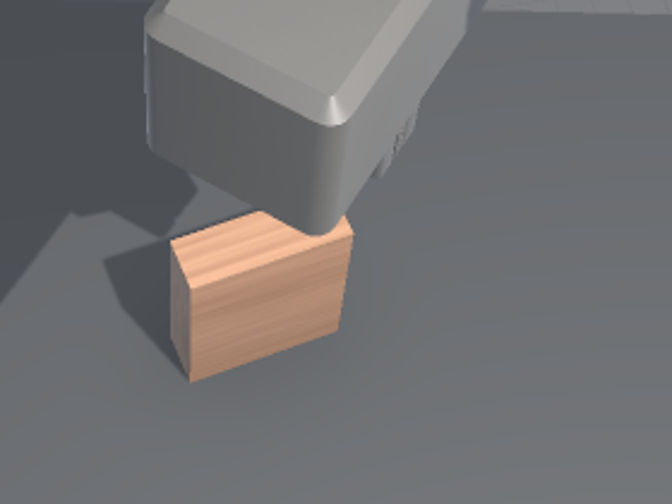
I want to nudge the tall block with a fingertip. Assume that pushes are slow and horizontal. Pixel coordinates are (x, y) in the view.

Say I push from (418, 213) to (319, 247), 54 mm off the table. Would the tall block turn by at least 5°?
No
